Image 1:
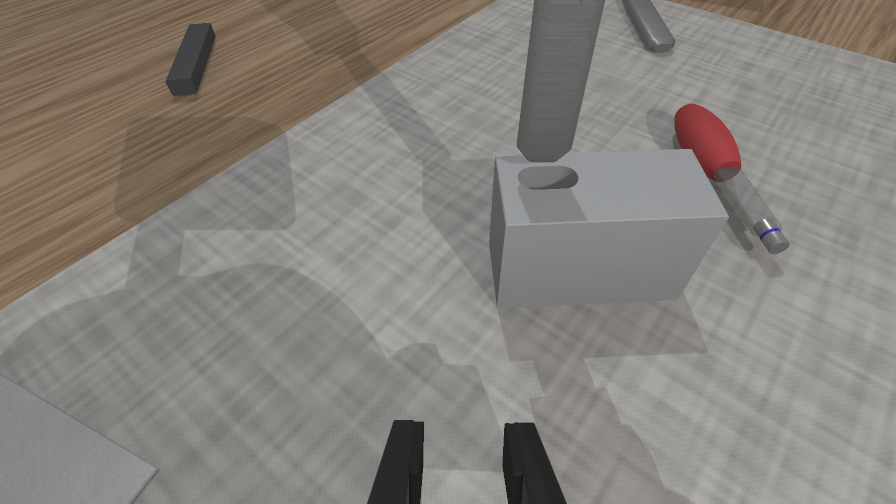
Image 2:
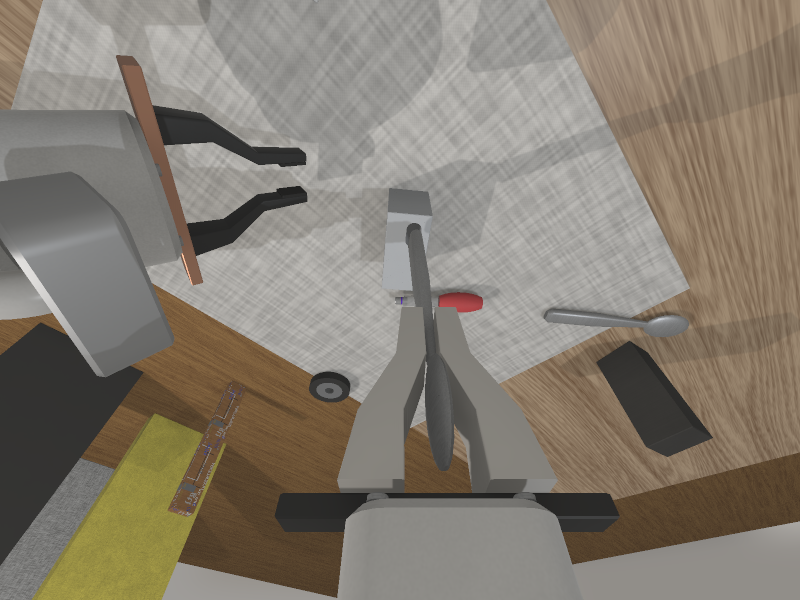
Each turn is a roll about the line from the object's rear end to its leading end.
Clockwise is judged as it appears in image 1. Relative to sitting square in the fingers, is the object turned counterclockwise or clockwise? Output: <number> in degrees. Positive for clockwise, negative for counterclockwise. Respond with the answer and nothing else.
9
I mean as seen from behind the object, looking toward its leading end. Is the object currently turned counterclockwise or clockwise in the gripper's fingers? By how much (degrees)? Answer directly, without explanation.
clockwise, 9 deg
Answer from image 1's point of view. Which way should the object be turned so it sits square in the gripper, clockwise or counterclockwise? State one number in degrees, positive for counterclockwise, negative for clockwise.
9
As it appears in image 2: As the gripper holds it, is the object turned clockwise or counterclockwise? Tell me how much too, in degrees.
clockwise, 9 deg
